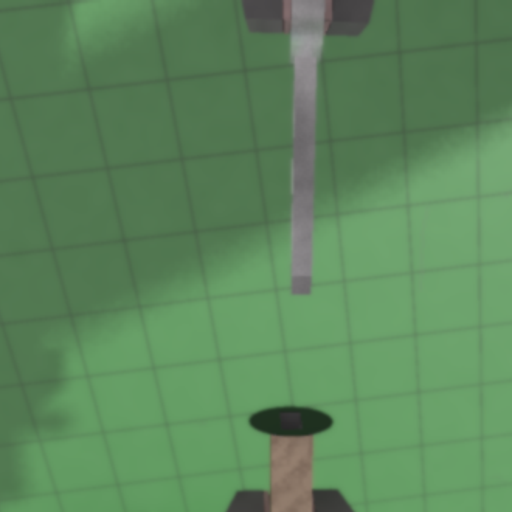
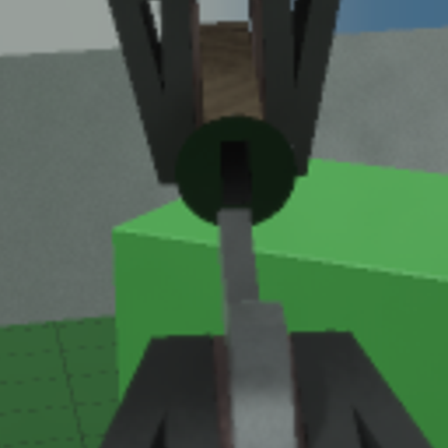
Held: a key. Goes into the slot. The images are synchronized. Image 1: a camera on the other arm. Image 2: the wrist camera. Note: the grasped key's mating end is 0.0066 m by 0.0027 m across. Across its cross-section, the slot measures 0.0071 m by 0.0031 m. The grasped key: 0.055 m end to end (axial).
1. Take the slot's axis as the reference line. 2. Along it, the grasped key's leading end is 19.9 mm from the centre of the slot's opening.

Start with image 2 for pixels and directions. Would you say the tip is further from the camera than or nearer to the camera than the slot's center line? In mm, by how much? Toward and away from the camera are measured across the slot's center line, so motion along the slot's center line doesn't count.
Nearer, 3 mm

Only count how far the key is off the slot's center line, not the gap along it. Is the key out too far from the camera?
No

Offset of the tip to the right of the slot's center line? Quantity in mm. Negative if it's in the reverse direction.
-1

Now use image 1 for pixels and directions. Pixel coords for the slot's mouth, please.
(291, 420)

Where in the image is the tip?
(300, 293)

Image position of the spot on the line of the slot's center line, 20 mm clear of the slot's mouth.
(292, 288)

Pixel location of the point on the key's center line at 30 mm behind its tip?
(305, 57)

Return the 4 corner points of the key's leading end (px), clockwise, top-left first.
(291, 291), (310, 291), (310, 294), (291, 294)

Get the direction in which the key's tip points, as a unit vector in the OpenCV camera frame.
[-0.03, 0.95, 0.30]

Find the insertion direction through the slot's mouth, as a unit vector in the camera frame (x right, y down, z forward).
[-0.03, 0.95, 0.30]

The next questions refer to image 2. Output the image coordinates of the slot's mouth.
(236, 172)

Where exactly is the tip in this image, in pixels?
(233, 229)

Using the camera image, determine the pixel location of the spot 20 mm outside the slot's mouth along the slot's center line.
(244, 259)

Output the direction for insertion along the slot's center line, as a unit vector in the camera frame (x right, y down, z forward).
[-0.09, -0.30, 0.95]

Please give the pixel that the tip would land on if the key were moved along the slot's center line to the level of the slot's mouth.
(225, 145)

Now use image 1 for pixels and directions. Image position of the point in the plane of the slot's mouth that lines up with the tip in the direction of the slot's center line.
(298, 428)

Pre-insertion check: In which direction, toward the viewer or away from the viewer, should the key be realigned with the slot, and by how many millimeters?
Away from the viewer, 3 mm
